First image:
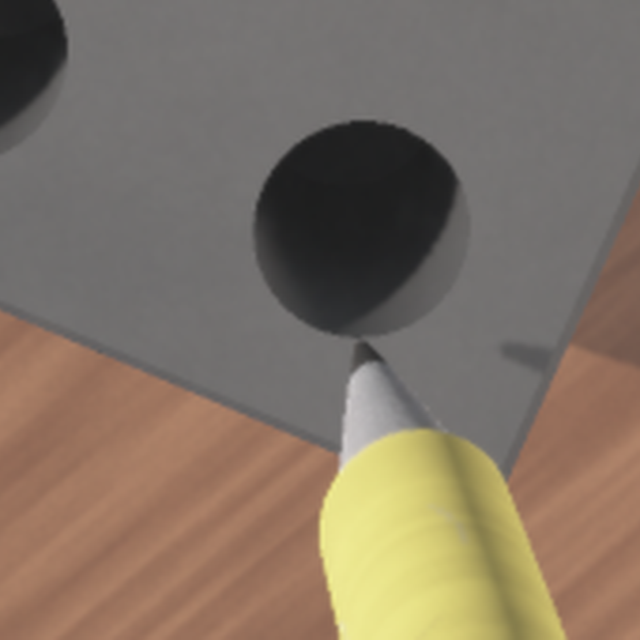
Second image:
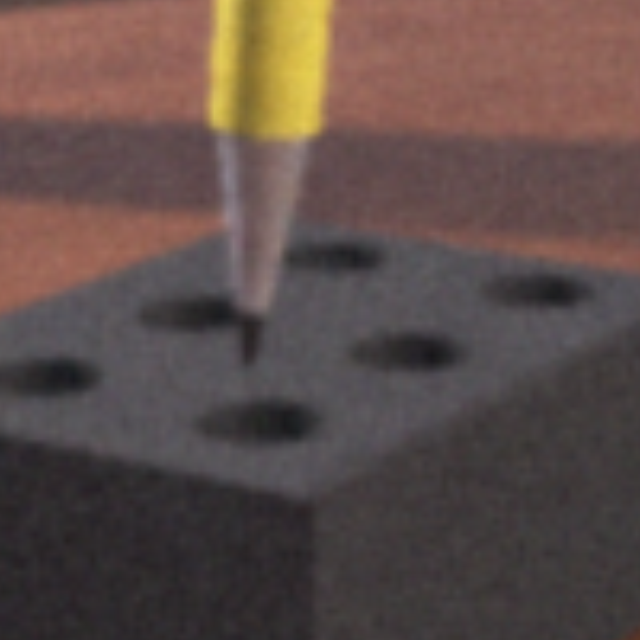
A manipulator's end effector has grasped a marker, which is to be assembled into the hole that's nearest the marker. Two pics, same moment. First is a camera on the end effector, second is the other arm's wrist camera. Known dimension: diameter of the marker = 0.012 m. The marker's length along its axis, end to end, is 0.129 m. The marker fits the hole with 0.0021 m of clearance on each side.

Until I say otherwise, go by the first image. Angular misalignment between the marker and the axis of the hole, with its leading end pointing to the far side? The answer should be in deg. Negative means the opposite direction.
-1
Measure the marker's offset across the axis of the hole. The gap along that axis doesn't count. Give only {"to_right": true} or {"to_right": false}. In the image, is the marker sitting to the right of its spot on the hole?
{"to_right": false}
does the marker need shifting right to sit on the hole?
yes
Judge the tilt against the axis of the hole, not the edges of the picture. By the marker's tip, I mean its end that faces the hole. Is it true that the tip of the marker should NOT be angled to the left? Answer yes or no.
yes
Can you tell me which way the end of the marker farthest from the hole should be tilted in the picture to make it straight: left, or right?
Left
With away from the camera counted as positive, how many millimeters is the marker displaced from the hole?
5.6 mm
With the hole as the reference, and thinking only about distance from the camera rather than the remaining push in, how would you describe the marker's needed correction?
Closer to the camera
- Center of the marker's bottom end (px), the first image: [362, 348]
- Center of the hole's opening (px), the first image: [361, 229]
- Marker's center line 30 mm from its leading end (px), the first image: [420, 538]
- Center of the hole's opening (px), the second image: [260, 422]
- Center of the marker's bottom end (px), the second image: [248, 367]
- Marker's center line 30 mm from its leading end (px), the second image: [266, 110]
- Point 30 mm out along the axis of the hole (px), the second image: [257, 171]
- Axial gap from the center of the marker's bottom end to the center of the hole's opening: 8.5 mm
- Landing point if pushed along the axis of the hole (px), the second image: [249, 437]
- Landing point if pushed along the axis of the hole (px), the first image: [358, 304]
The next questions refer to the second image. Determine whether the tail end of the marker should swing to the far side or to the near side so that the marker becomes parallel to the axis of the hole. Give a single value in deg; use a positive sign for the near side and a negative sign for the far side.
-1
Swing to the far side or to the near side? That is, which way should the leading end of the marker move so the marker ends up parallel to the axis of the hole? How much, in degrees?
Near side, 1°
